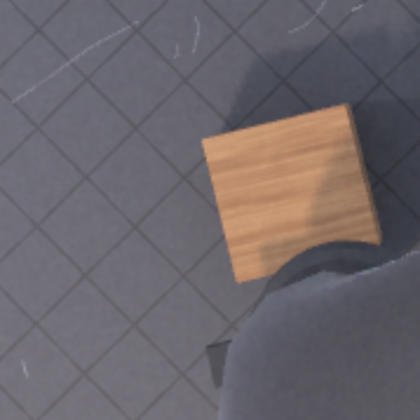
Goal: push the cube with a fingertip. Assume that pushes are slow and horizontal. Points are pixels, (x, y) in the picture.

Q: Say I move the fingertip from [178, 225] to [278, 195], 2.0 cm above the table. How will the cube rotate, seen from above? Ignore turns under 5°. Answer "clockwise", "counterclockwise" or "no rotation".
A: no rotation
